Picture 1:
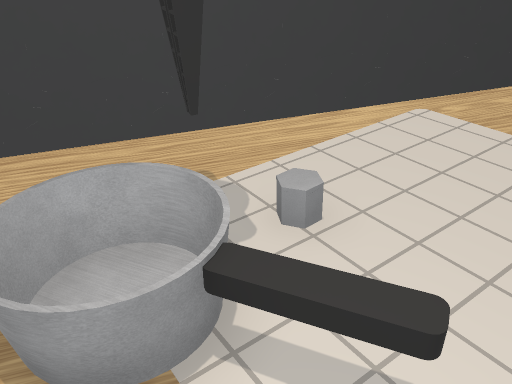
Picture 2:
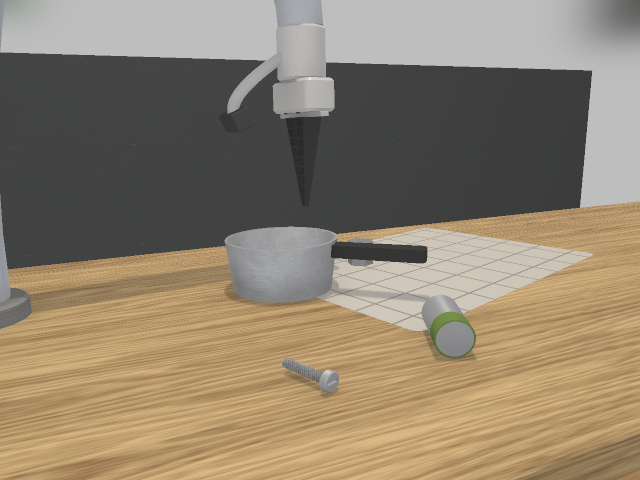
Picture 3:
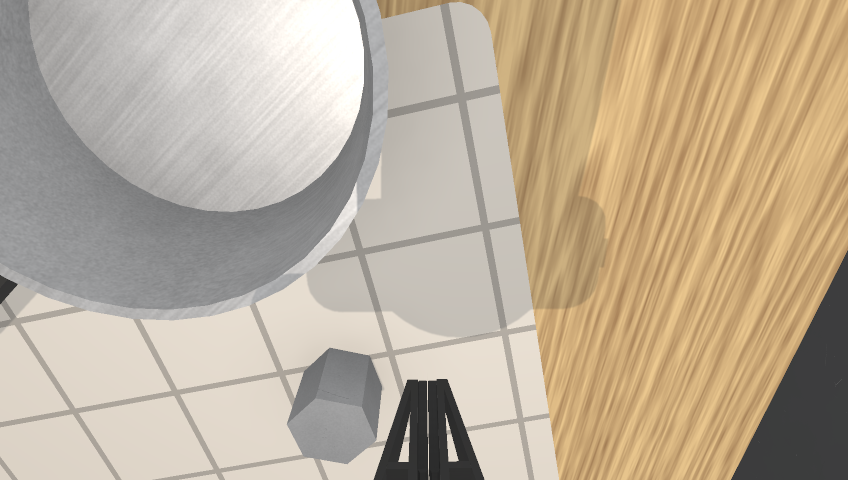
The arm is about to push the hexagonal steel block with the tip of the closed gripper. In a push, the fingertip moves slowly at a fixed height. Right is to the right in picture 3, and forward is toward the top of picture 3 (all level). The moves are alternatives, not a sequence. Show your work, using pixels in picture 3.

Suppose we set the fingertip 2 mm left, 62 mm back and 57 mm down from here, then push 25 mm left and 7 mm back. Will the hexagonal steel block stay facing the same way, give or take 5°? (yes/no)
Center of mass: (338, 403)
Path: (420, 412) to (360, 425)
Looking along the push, its line passes 8 mm left of the center of mass.
Pushing on the left turns it clockwise.
Answer: no

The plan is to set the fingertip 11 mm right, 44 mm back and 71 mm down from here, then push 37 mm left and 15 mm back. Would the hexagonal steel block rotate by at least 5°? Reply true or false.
Center of mass: (338, 403)
Path: (453, 353) to (365, 383)
The line of the push goes through the center of mass.
That leaves almost no lever to turn it.
Answer: false

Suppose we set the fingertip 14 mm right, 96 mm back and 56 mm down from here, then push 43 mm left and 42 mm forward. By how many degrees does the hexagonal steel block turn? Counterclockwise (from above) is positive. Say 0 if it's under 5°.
Center of mass: (338, 403)
Path: (458, 476) to (351, 400)
Looking along the push, its line passes 11 mm right of the center of mass.
Pushing on the right turns it counterclockwise.
Answer: 42

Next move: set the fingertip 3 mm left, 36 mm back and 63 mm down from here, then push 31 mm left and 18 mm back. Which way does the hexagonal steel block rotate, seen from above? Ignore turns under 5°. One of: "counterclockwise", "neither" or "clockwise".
Center of mass: (338, 403)
Path: (417, 350) to (341, 387)
Looking along the push, its line passes 7 mm right of the center of mass.
Pushing on the right turns it counterclockwise.
Answer: counterclockwise

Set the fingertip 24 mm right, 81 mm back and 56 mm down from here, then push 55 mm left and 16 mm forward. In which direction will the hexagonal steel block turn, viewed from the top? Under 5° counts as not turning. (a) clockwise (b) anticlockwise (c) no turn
Center of mass: (338, 403)
Path: (482, 450) to (348, 421)
The line of the push goes through the center of mass.
That leaves almost no lever to turn it.
Answer: c
